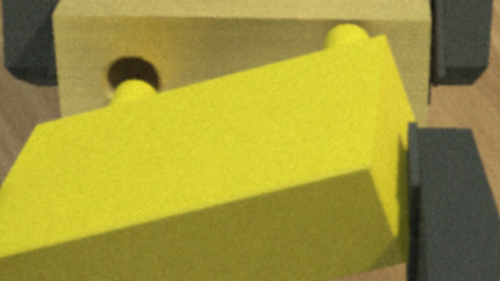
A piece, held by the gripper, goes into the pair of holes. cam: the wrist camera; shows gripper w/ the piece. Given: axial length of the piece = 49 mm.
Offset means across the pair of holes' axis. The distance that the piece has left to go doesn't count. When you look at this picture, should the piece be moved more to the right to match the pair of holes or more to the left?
right
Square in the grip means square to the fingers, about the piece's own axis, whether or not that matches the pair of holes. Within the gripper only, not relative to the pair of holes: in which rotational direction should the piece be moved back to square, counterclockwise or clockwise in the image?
Clockwise
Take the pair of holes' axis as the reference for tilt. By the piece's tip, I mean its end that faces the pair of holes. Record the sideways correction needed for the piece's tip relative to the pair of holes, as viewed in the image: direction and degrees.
Left, 3.3°
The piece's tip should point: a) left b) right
a
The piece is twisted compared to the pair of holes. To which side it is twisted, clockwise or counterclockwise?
Counterclockwise
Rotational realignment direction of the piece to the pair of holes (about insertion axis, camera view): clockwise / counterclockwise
clockwise
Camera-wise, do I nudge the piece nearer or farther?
farther
